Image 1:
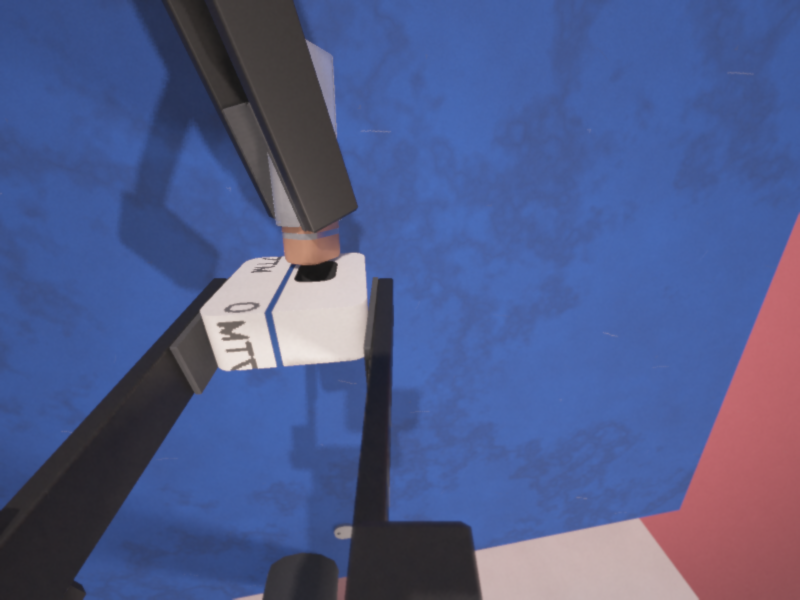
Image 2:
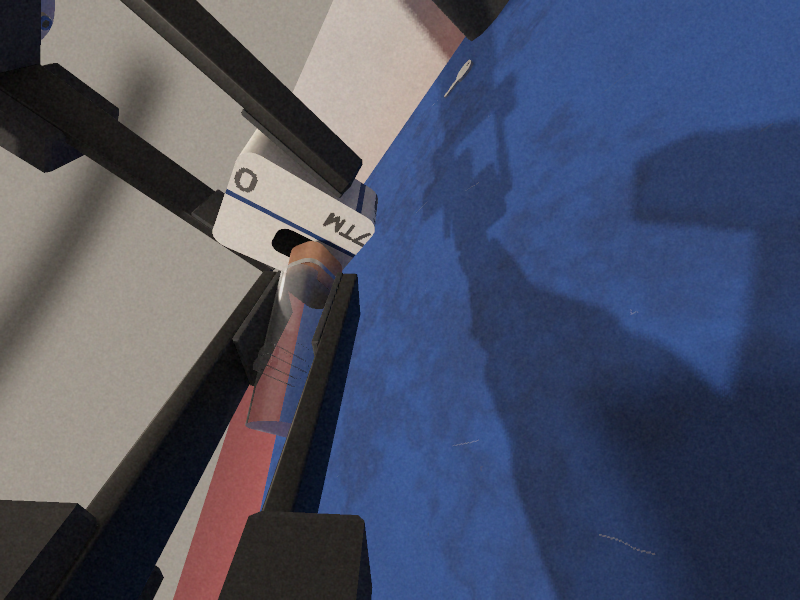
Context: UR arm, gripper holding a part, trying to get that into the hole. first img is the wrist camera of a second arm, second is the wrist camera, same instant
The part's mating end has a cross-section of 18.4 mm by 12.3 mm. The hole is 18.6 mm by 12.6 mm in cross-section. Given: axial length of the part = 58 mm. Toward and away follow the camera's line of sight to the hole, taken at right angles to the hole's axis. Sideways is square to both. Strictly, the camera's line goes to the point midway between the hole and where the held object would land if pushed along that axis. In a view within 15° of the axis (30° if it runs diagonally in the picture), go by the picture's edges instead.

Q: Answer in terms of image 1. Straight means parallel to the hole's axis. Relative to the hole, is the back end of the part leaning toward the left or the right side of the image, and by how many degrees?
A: Toward the right side, 3 degrees

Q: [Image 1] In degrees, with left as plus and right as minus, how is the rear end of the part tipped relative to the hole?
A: -3°

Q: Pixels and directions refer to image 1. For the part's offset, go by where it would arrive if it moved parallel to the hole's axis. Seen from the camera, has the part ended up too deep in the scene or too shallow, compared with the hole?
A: Too deep

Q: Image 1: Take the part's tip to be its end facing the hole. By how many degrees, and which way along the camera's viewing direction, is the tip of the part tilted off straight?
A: 5° toward the camera

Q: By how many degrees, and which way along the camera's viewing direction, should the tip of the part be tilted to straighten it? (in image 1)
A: 5° away from the camera
